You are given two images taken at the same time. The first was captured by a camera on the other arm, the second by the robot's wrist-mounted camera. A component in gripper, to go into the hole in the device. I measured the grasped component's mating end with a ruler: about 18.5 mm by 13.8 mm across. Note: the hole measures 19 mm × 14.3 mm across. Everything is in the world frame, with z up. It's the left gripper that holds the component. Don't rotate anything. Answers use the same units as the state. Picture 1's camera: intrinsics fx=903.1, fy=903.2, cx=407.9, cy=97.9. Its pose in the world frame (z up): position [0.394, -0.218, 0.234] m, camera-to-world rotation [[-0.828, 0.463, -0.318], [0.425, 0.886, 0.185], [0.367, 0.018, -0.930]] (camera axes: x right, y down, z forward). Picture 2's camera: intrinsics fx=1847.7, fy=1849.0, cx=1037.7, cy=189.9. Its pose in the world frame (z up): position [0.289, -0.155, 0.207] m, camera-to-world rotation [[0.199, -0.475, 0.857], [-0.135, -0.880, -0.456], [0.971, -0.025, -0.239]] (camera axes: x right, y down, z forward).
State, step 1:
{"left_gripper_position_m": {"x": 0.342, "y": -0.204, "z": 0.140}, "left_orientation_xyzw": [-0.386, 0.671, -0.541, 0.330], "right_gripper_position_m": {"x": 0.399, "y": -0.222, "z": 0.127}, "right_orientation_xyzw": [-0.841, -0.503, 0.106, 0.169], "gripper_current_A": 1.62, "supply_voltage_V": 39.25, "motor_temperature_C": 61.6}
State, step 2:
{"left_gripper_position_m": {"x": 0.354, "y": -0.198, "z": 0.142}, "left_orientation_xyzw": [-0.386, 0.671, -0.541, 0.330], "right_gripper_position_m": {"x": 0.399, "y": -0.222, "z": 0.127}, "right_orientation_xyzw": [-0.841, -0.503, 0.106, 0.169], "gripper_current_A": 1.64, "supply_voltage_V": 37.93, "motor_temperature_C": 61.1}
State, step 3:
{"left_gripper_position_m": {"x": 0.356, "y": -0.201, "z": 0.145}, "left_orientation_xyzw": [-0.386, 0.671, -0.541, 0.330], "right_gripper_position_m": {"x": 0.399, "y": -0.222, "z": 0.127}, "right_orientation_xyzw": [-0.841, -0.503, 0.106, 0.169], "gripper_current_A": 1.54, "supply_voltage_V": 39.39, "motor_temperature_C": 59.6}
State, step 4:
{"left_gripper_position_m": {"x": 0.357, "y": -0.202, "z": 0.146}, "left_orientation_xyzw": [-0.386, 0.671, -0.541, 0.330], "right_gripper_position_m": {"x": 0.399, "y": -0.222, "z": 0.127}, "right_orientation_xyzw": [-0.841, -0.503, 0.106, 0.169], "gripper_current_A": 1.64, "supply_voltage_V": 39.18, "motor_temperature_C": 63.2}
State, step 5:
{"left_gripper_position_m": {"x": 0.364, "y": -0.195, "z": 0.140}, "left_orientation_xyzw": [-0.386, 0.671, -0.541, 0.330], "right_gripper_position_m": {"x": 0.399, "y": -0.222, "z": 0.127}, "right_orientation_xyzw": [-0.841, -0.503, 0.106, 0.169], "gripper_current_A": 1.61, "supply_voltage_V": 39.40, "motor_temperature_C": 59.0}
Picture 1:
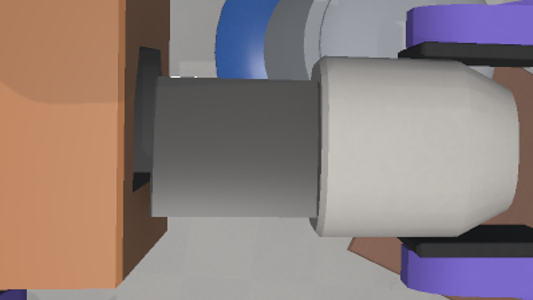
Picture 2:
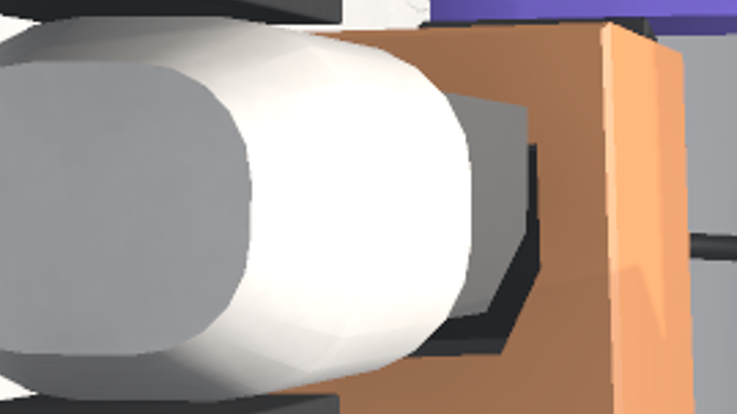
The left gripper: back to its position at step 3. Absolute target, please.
{"x": 0.356, "y": -0.201, "z": 0.145}

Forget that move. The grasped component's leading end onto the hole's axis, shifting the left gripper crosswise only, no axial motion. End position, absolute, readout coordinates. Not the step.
{"x": 0.363, "y": -0.198, "z": 0.140}

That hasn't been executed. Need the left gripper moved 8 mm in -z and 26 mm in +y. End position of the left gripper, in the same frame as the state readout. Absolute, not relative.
{"x": 0.364, "y": -0.169, "z": 0.132}
